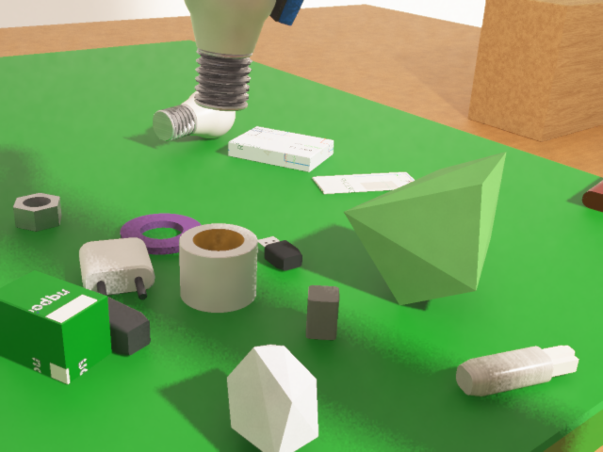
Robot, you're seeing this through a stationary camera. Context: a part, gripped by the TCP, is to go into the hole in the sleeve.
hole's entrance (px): (218, 239)
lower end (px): (221, 104)
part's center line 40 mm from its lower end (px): (227, 17)
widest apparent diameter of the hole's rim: 52 px
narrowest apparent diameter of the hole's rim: 22 px
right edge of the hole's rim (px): (244, 239)
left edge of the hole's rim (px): (192, 239)
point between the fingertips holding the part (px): (226, 1)
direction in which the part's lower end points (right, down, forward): [-0.11, 0.92, 0.39]
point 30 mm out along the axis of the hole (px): (218, 185)
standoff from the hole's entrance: 71.5 mm
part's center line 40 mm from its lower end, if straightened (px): (221, 17)
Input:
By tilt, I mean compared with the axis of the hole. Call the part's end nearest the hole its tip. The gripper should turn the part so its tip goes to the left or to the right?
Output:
So the tip goes to the right.
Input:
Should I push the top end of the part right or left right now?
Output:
Left
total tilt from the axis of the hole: 4 degrees
